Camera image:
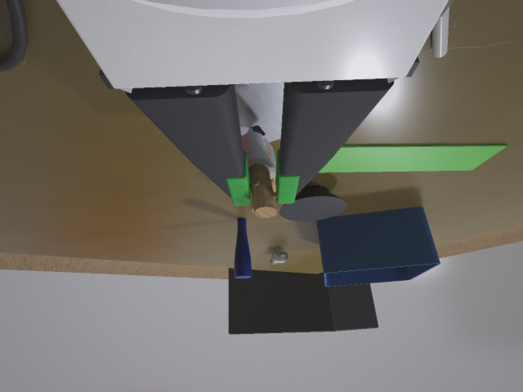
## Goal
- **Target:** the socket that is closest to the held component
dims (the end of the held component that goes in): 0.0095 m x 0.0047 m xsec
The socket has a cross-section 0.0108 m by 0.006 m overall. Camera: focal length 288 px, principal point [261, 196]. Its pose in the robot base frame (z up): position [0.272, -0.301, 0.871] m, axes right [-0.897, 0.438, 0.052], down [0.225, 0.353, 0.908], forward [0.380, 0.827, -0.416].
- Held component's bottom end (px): [251, 130]
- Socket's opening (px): [257, 131]
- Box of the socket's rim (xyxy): [249, 125, 265, 137]
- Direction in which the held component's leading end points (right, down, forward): [-0.15, -0.88, 0.46]
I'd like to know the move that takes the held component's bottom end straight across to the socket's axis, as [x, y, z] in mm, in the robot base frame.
[-1.8, 4.7, 0.0]
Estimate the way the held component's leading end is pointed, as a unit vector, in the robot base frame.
[0.11, 0.00, -0.99]
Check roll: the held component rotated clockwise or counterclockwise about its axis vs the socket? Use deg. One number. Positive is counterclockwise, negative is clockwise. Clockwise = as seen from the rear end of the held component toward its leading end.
+2
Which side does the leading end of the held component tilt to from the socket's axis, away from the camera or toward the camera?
Away
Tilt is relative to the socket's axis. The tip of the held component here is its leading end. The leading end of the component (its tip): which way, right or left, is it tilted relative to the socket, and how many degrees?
Left, 6°
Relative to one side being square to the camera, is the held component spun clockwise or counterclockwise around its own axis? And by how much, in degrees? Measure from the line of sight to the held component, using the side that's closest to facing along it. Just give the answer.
23° counterclockwise
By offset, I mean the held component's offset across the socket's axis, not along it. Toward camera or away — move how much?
3.5 mm away from the camera.
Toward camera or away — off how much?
3.5 mm toward the camera.
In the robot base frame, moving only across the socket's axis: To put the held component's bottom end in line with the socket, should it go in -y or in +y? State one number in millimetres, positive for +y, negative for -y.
+4.7
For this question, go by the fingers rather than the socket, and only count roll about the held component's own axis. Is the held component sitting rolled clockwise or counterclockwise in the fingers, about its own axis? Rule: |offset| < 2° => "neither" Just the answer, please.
Counterclockwise
